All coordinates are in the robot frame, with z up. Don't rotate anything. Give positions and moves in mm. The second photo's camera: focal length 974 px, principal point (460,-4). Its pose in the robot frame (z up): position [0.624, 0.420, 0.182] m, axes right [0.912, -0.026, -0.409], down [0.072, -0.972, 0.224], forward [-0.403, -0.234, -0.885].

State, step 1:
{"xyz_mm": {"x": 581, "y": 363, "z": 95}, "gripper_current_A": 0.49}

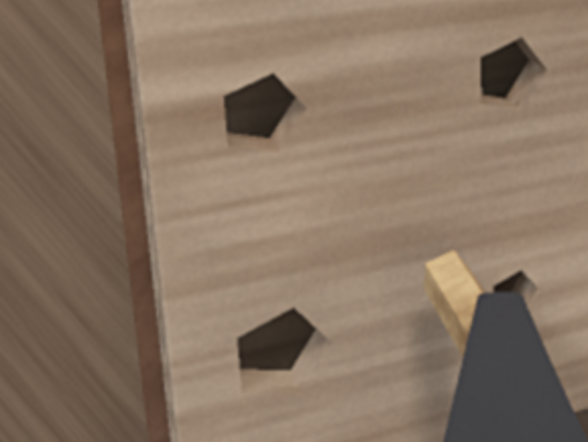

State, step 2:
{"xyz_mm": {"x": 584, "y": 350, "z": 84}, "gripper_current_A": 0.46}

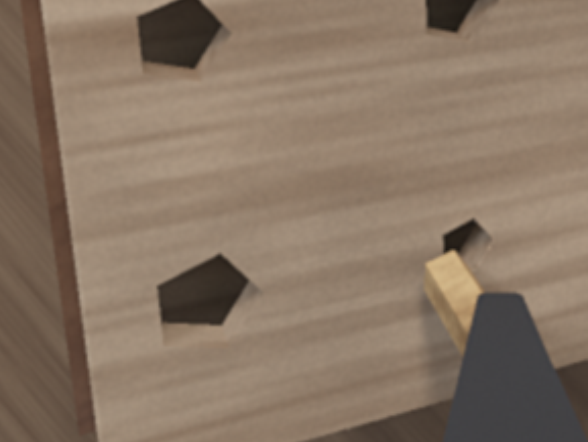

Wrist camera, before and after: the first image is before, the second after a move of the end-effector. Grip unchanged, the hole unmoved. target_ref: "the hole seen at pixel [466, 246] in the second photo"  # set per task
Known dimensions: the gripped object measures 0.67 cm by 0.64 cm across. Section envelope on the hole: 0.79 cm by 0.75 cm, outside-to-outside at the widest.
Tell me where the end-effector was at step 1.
{"x": 581, "y": 363, "z": 95}
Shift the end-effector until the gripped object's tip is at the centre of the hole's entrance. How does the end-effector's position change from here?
{"x": 1, "y": 1, "z": -5}
